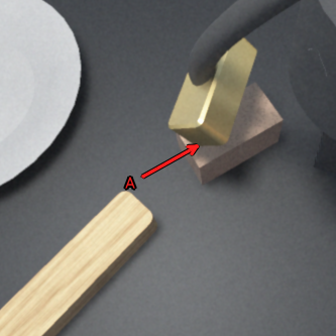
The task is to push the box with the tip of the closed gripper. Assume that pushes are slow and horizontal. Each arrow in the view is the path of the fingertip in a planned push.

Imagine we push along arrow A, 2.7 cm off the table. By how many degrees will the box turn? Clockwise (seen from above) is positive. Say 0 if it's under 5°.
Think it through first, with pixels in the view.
The push goes from [143, 176] to [196, 146].
In the view, it goes mostly right.
The center of mass is at [228, 134]. Projected to the push's height, it's at [228, 128].
The push's line passes through the center of mass.
Pushing right, through the center of mass, slides it with almost no turn.
Answer: 0
